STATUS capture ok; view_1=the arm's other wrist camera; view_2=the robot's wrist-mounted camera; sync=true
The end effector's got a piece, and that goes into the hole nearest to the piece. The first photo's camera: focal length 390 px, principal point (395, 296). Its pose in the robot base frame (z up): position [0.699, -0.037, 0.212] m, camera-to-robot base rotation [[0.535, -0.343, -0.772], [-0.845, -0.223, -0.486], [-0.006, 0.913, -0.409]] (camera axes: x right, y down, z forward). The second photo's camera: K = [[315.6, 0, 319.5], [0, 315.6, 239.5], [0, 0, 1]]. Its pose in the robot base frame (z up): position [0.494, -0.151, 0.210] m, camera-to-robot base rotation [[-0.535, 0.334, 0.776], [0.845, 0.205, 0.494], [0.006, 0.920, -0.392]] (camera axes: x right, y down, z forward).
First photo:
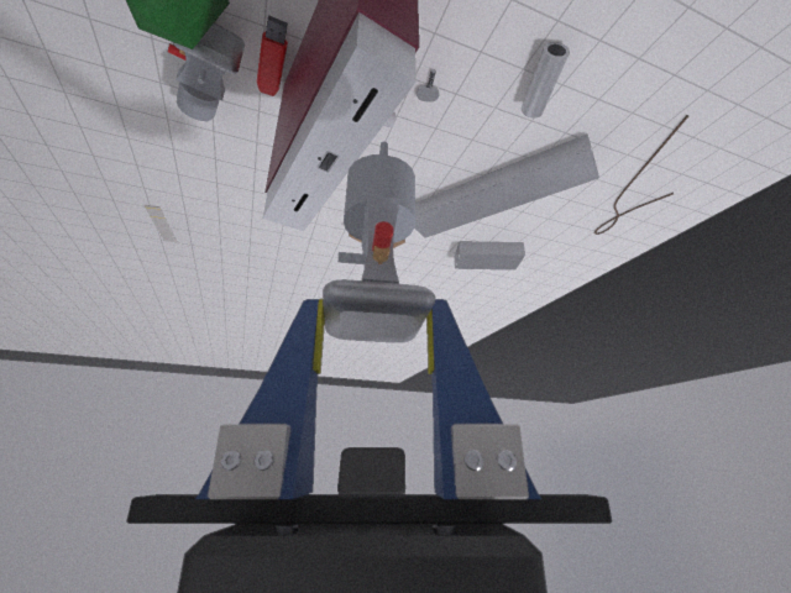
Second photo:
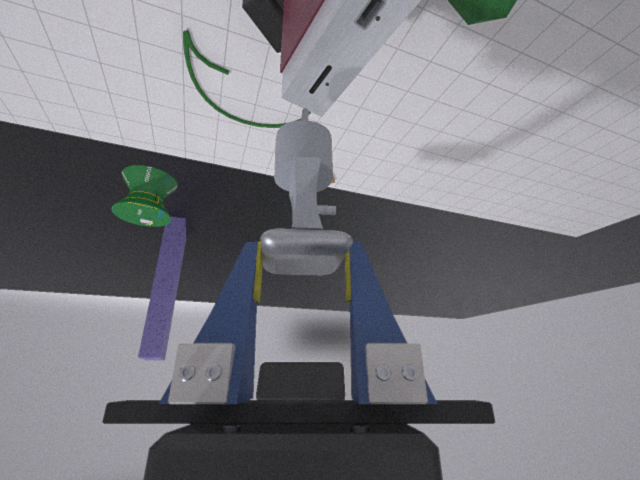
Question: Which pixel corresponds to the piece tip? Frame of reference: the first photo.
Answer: (382, 159)
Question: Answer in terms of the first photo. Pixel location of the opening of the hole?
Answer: (364, 105)
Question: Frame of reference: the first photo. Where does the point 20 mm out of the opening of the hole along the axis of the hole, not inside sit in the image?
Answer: (362, 141)
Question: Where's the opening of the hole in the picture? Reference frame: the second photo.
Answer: (320, 80)
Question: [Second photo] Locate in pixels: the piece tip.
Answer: (303, 122)
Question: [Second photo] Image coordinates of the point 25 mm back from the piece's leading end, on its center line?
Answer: (303, 166)
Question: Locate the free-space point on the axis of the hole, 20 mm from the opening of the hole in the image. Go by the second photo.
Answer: (320, 109)
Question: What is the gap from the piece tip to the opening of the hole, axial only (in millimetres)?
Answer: 28.8
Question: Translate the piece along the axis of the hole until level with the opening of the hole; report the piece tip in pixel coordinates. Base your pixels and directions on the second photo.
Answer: (304, 79)
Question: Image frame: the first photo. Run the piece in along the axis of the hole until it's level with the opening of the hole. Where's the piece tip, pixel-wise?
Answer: (383, 107)
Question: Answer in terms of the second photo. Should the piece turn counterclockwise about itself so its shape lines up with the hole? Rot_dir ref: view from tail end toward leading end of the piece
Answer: no
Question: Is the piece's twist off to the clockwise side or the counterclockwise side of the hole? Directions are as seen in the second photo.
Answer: counterclockwise
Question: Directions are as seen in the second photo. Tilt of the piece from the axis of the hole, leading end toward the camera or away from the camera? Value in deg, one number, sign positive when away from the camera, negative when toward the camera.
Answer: -1
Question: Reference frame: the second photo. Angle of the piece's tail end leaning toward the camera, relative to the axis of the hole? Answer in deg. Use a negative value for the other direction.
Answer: -1
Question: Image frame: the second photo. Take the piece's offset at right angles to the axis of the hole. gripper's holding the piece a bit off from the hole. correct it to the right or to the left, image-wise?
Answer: to the right
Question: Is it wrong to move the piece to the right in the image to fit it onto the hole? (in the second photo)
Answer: No
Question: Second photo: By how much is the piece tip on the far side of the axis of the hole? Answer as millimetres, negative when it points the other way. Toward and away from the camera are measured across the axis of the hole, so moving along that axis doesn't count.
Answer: -0.5
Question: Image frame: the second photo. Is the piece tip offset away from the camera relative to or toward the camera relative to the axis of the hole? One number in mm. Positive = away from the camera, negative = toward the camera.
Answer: -0.5
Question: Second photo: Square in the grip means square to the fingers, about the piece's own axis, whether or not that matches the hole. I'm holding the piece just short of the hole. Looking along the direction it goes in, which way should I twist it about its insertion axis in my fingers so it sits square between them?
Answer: Counterclockwise
